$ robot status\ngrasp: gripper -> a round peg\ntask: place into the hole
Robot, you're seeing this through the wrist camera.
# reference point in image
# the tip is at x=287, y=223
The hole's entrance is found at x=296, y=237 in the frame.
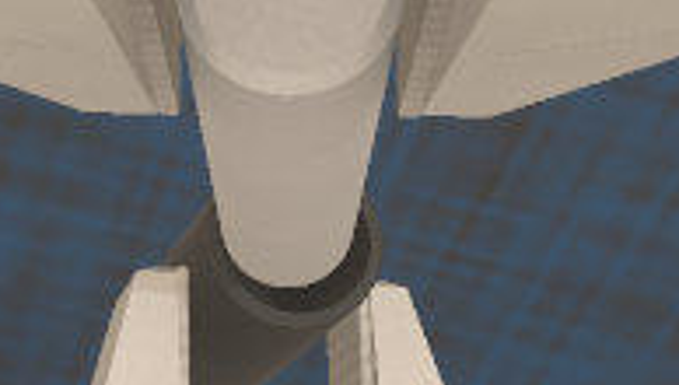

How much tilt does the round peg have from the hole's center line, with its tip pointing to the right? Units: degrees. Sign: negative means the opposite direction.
+15
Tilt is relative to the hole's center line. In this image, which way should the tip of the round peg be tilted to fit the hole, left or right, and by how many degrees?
Left, 15 degrees
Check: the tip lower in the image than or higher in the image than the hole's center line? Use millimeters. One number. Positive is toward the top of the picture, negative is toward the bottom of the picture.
+0.8
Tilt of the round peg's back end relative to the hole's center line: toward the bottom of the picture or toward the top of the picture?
Down
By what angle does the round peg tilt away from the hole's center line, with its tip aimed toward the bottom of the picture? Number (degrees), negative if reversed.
-7
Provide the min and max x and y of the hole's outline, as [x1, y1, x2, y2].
[221, 164, 370, 312]
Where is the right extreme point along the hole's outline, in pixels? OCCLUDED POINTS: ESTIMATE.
x=370, y=243
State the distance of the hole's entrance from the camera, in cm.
22.8 cm
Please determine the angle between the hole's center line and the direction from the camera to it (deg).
23 degrees
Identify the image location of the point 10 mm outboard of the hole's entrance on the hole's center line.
x=318, y=214
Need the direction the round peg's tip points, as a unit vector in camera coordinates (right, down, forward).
[0.02, 0.24, 0.97]
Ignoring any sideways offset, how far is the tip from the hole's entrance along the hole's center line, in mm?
3.0 mm
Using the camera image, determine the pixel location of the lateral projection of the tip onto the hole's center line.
x=302, y=230
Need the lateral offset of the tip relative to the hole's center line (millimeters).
2.2 mm
